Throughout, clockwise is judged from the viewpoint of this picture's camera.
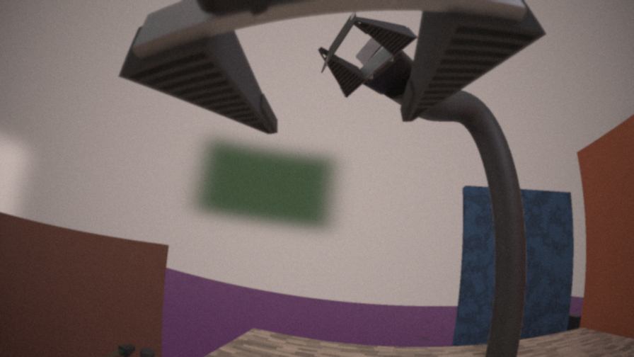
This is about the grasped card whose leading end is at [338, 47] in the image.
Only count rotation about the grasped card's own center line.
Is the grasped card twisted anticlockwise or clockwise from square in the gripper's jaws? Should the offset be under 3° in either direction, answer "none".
anticlockwise
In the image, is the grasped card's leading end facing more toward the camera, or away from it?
toward
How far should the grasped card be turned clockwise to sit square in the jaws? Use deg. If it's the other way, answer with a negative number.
11.8
